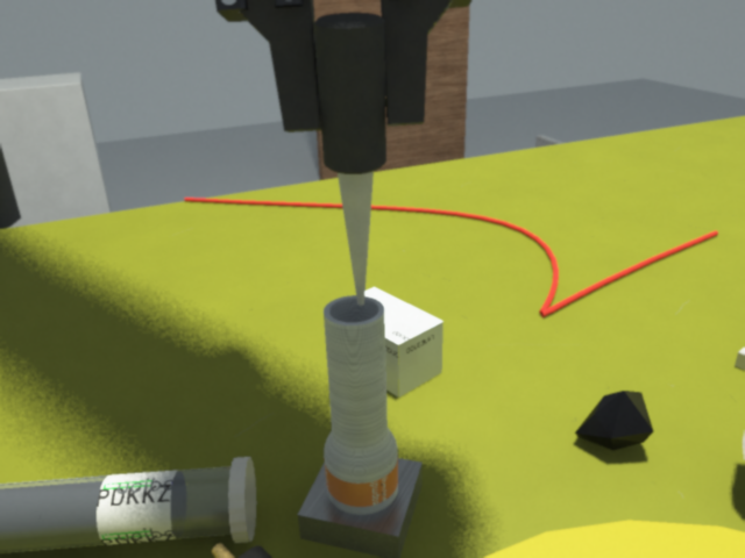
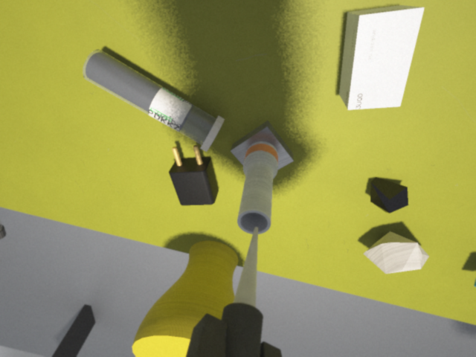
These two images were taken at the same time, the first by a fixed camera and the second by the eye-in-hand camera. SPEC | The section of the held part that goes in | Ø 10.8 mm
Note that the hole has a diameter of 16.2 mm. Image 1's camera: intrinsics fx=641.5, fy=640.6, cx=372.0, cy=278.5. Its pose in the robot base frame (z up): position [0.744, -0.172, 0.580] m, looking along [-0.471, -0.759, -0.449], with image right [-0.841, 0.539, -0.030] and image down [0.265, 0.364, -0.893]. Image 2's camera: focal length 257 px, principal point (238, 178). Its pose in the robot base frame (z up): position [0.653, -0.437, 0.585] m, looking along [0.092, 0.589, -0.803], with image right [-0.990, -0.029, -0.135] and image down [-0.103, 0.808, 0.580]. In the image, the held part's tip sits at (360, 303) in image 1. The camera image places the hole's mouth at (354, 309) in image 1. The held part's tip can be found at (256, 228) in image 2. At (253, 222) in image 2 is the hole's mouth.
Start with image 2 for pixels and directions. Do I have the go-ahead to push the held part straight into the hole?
Not yet. Swing the held part's tail end 2.2 deg right and 4.0 deg to the near side, pivoting on its tip. Then slide it straight in.
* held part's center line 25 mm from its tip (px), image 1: (358, 234)
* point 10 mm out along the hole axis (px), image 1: (352, 282)
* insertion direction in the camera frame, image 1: [0.03, 0.89, 0.45]
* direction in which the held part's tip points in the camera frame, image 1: [0.03, 0.85, 0.52]
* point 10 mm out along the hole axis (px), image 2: (252, 235)
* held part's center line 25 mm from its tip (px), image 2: (250, 266)
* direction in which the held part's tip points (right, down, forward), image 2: [0.18, -0.63, 0.76]
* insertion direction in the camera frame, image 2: [0.13, -0.58, 0.80]
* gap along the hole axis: 2.5 mm
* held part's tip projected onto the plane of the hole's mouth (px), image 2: (256, 225)
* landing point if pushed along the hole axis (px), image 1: (361, 310)
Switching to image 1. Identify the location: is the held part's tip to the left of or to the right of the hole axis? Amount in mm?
2.3 mm right
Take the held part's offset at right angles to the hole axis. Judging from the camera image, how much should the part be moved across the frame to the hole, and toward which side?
2.3 mm toward the left
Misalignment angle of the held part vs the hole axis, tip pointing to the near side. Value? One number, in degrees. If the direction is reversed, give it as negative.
-4.6
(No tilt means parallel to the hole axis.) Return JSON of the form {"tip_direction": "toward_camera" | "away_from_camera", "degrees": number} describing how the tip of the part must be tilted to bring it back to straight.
{"tip_direction": "toward_camera", "degrees": 4.6}
